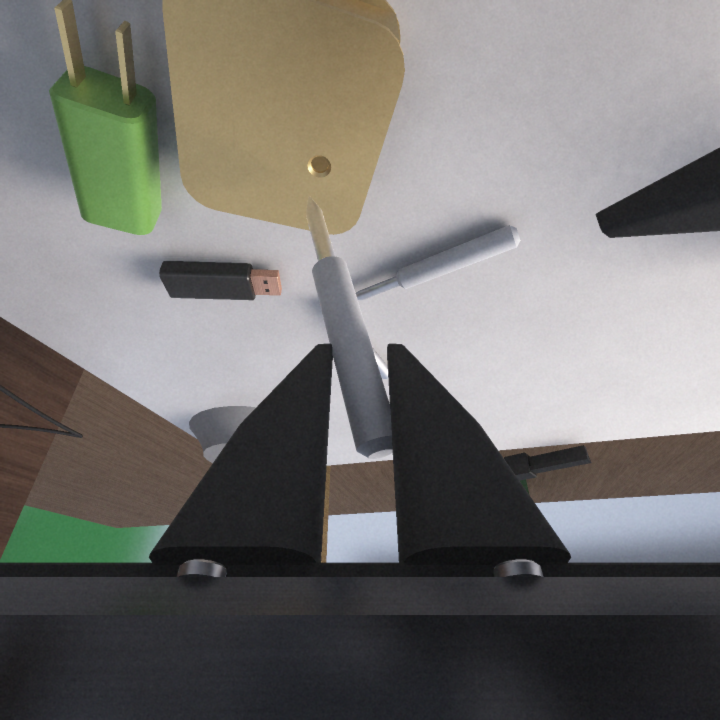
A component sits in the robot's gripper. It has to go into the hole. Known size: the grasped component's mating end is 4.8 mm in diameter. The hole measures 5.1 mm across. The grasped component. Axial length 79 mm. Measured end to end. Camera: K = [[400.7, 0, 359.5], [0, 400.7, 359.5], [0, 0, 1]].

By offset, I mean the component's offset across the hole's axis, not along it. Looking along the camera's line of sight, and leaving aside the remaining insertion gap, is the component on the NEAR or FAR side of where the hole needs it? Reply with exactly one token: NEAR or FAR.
FAR

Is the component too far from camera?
Yes

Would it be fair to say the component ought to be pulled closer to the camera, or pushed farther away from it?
pulled

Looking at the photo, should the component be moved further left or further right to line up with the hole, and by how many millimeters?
Further right, 2.0 mm

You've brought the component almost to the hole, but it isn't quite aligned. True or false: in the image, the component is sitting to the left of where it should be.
True

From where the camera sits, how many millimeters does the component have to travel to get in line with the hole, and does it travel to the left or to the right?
2.0 mm, to the right

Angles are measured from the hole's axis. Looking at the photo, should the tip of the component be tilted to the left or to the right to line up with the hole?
To the right.

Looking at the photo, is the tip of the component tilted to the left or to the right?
To the left.
